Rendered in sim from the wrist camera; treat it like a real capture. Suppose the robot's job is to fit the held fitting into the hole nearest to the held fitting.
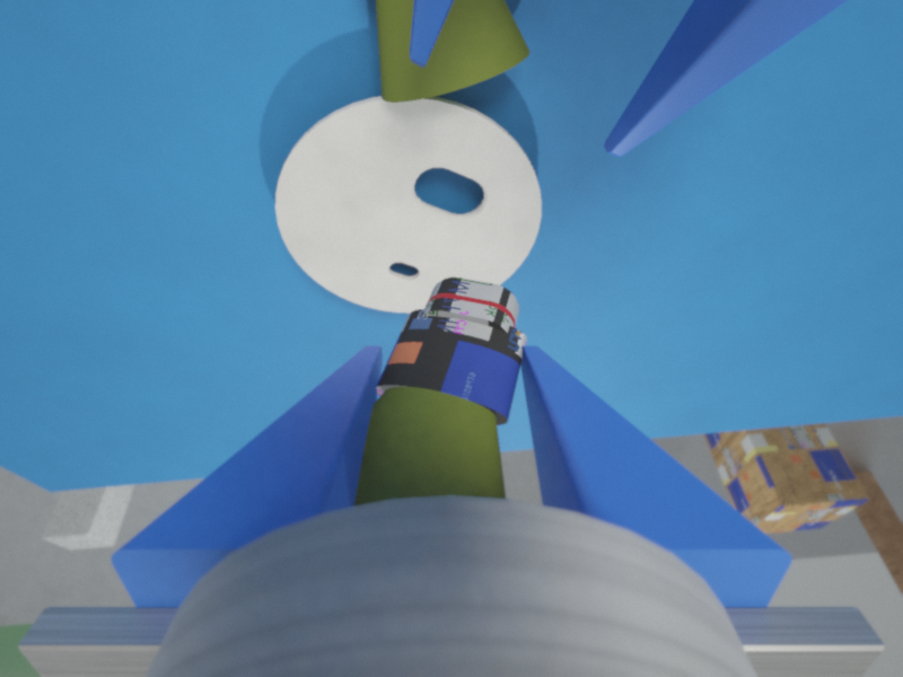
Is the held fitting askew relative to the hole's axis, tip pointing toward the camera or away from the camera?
Away
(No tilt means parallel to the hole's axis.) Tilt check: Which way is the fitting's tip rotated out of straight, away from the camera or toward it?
The tip is rotated 5° away from the camera.
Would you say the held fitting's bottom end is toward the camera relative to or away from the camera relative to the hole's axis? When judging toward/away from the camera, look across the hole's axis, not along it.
Toward
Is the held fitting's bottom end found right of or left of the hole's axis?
Right
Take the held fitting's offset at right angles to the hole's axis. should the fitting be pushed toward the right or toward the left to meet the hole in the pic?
toward the left
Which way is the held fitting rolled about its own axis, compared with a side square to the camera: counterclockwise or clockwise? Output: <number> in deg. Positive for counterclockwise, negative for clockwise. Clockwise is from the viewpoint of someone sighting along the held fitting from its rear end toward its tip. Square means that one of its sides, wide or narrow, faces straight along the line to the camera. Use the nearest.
11
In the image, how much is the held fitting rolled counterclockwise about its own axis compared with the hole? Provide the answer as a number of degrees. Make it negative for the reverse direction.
28
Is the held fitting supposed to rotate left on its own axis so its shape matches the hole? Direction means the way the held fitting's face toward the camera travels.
No
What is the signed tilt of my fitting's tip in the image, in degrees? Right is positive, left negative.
18°
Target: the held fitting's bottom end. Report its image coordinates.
(476, 299)
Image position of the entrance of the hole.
(449, 194)
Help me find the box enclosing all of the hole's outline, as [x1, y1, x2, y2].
[414, 168, 484, 218]
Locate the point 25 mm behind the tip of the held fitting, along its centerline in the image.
(454, 360)
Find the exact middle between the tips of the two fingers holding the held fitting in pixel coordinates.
(451, 353)
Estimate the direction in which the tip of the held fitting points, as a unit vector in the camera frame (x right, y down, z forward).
[0.26, -0.73, 0.64]
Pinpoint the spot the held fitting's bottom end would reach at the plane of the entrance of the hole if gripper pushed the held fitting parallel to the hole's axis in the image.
(459, 163)
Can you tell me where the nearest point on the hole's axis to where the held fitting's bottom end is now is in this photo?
(463, 329)
